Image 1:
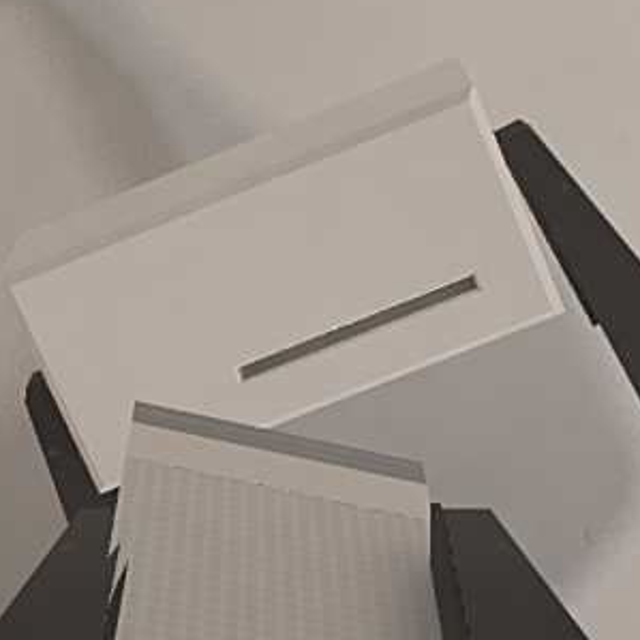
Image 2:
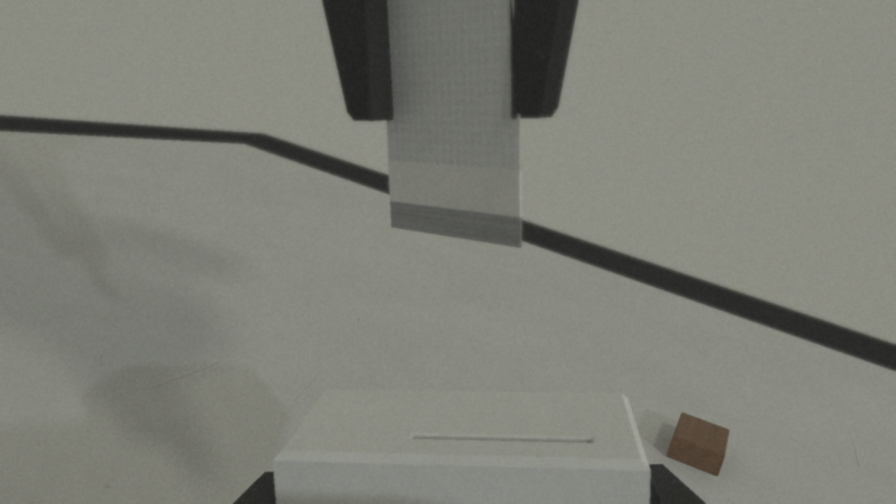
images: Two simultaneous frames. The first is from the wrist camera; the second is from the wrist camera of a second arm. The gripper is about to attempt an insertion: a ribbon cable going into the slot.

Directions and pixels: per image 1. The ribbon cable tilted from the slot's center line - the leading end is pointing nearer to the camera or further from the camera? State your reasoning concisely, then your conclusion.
Leading end at [278, 433]
20 mm back along its center line: [282, 558]
If it were straight, that would be at [278, 550]
The difference has a component of 8.6 px further from the camera
At about 13.16 px/mm, that's 8.6 / 13.16 = 0.7 mm
Its rear end leans asin(0.7 / 20) = 2° that way, so its leading end points nearer to the camera
Answer: nearer
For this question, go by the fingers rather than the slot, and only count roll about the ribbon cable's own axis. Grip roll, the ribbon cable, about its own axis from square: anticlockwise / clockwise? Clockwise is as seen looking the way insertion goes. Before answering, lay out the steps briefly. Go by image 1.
Across its leading end, its midline runs from [142, 404] to [414, 463]
Square in the fingers, that would run from [139, 434] to [418, 432]
So it's rolled about 14° clockwise
Answer: clockwise
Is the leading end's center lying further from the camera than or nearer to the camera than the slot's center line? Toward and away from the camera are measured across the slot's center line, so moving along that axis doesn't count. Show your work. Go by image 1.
Image 1: leading end at [278, 433], slot at [356, 329]
Image 2: leading end at [451, 236], slot at [500, 437]
Let g be the gap along the axis, d the offset away from image 1's camera, and s the offset to the right in image 1
s ≈ -7.6 mm
In image 1 it looks 7.6 mm out along the axis: 0.34 g + 0.94 d + 0.06 s = 7.6
In image 2 it looks 27.3 mm out along the axis: 0.91 g - 0.39 d - 0.16 s = 27.3
Solving: g = 28.0 mm, d = -1.6 mm
Answer: nearer
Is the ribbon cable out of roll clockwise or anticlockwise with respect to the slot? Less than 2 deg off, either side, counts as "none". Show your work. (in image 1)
Across its leading end, its midline runs from [142, 404] to [414, 463]
Matched to the slot, that would run from [151, 483] to [408, 383]
So it's rolled about 36° clockwise
Answer: clockwise
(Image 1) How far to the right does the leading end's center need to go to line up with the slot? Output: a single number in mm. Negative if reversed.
7.6
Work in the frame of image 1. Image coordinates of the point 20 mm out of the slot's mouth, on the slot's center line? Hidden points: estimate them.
[367, 408]
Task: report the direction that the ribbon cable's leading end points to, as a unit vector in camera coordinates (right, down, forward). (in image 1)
[0.00, -0.24, 0.97]
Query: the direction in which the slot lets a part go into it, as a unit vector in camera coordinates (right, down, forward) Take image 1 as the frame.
[0.02, -0.21, 0.98]
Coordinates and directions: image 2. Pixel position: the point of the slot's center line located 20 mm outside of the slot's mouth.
[498, 299]
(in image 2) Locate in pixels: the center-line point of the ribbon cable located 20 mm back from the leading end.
[447, 90]
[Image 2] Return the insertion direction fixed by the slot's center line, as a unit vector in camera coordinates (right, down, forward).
[0.03, 0.98, 0.19]
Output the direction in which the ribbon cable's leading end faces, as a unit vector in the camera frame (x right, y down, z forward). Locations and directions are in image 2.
[0.03, 0.97, 0.23]
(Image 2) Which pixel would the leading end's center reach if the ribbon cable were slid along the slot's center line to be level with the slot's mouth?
[456, 424]
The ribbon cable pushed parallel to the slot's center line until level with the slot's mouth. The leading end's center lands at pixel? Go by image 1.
[279, 318]
